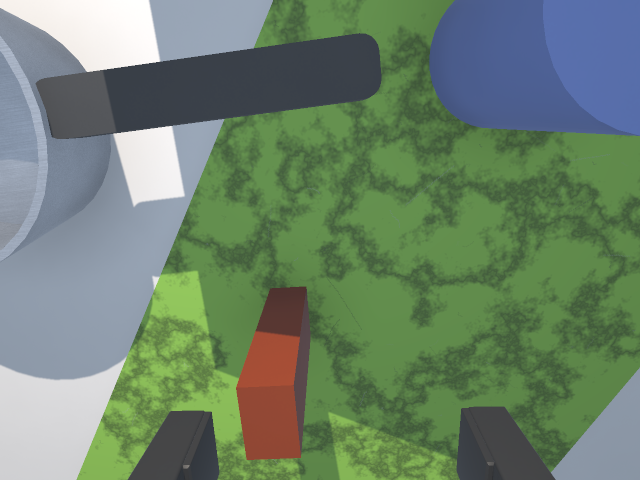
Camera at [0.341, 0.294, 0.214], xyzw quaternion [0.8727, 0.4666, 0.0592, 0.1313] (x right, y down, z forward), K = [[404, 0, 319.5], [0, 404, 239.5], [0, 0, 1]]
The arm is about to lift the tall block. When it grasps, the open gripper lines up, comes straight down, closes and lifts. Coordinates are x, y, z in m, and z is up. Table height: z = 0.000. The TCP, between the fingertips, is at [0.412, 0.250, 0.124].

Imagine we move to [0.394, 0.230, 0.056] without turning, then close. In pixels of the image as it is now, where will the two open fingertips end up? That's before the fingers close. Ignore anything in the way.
[196, 314] and [348, 311]

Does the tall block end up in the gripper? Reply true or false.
false

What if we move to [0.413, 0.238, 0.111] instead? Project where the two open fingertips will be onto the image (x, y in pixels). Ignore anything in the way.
[199, 430] and [413, 427]

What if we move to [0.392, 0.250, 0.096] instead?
[201, 334] and [401, 330]

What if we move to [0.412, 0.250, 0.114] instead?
[224, 417] and [448, 414]

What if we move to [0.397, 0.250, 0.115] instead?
[192, 384] and [424, 380]

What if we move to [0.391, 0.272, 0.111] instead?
[244, 323] and [478, 319]

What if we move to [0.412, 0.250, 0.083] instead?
[245, 357] and [423, 354]
